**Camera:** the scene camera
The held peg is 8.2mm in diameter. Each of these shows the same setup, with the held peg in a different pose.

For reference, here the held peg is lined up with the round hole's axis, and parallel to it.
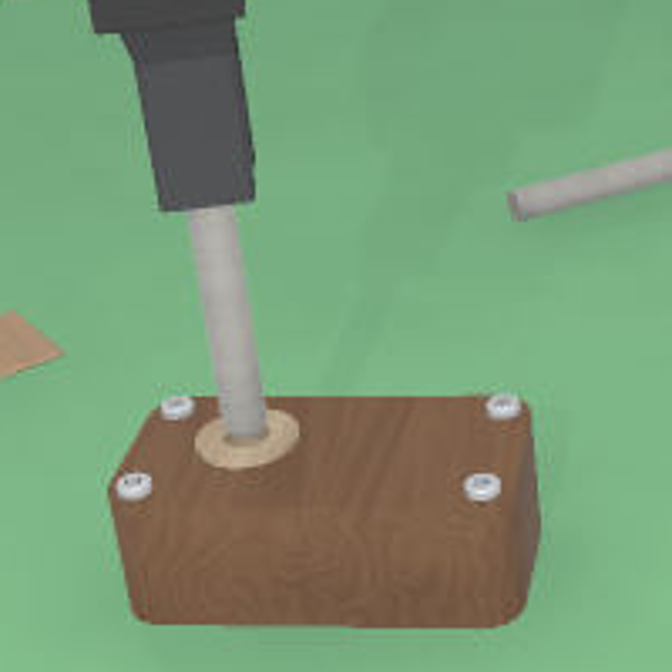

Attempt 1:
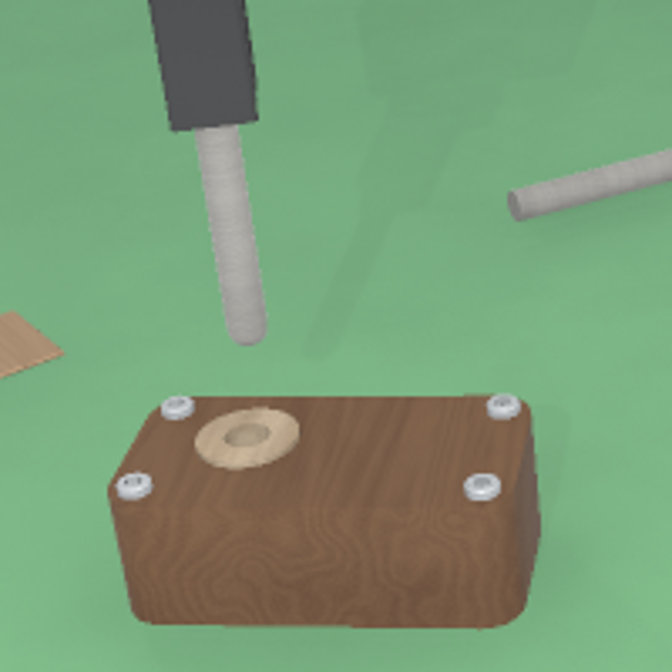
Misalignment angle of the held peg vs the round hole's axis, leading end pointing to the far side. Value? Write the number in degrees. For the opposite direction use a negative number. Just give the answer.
0

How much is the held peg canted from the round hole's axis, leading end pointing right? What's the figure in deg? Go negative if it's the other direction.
0

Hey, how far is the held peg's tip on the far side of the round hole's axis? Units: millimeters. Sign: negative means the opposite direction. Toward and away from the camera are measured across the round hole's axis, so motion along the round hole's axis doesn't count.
+34

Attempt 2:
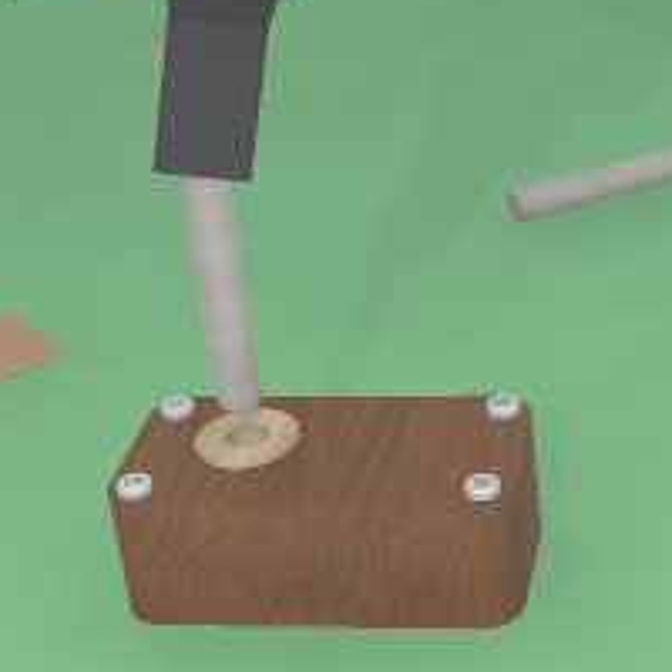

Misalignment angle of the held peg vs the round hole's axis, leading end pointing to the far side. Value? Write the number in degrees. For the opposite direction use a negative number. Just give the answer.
0

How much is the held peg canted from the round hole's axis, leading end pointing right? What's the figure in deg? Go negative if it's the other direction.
0

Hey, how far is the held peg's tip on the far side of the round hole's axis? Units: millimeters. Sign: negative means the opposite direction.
0

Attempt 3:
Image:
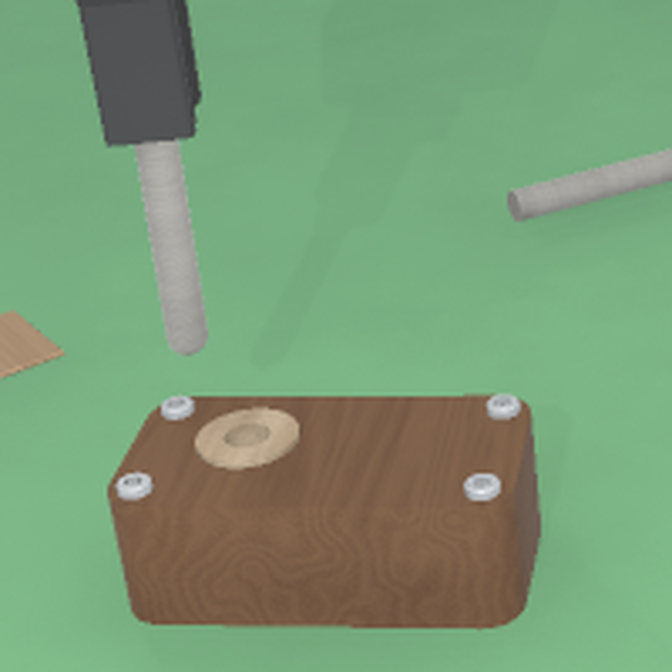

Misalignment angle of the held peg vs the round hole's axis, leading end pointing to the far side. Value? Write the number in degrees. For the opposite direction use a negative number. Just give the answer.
+3

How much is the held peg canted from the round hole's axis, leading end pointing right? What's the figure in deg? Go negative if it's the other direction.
-1

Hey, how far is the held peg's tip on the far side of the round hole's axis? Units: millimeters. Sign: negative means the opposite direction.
+33

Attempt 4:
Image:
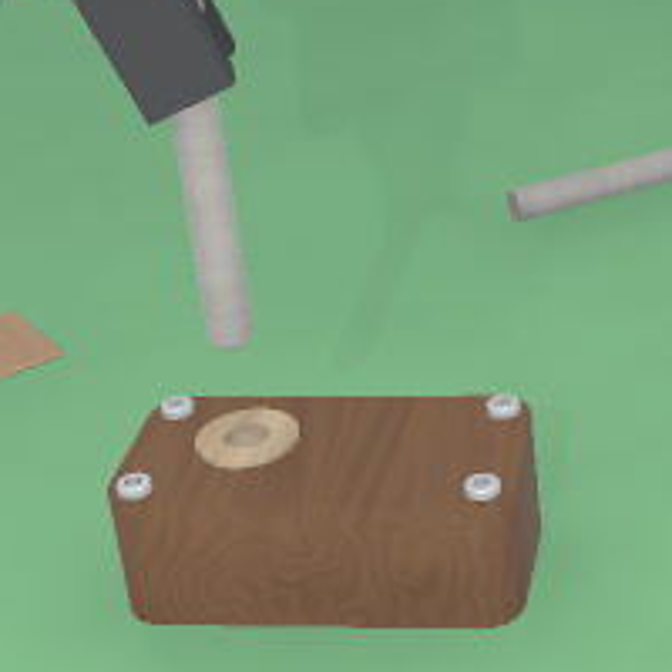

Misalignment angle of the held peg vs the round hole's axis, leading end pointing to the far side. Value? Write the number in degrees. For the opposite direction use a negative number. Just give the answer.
0

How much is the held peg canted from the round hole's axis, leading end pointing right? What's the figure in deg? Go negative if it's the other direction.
0

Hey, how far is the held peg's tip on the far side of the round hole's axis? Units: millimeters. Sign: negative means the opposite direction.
0

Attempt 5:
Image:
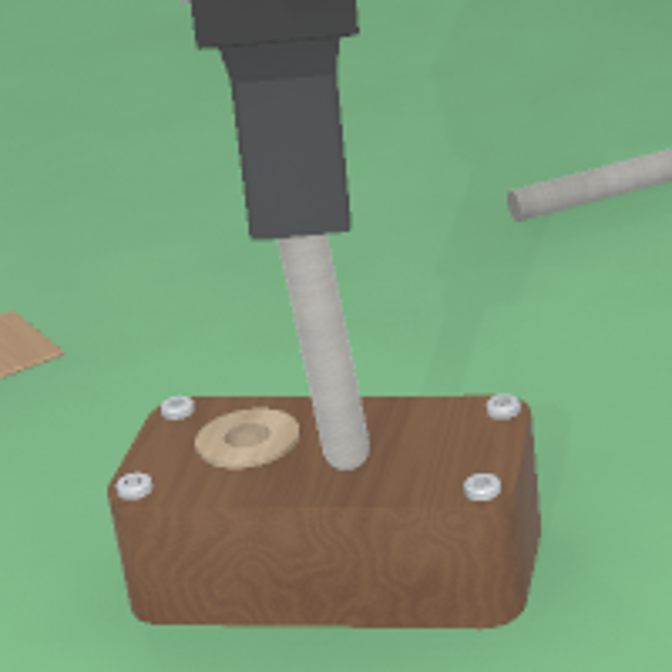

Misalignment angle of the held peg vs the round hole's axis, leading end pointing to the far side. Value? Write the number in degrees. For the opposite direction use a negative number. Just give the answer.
+1

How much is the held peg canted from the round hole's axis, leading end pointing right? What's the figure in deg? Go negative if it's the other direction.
+3

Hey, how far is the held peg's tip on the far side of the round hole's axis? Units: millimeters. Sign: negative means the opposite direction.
-21

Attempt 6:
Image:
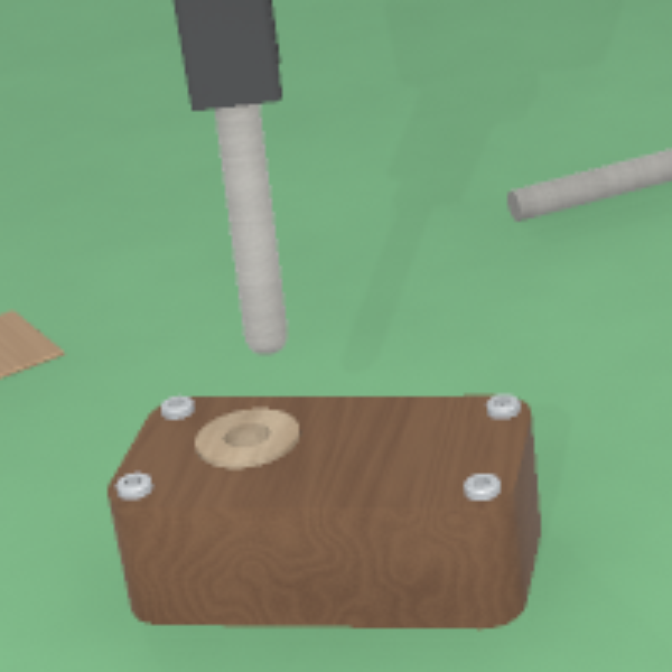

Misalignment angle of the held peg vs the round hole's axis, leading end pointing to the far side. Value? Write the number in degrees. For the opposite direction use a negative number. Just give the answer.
-12

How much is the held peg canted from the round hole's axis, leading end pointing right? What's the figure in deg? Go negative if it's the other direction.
-1

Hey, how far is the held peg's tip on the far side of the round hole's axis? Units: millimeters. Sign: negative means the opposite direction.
+12

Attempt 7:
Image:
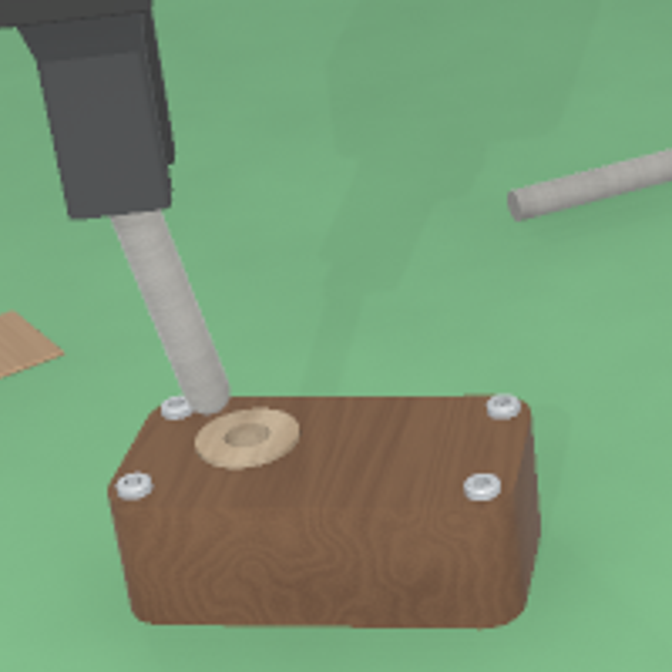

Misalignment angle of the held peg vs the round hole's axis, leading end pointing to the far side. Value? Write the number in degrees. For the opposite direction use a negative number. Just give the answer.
+10

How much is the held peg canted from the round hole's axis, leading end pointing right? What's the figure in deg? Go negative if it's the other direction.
+9

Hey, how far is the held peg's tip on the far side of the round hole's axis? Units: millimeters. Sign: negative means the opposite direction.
-6
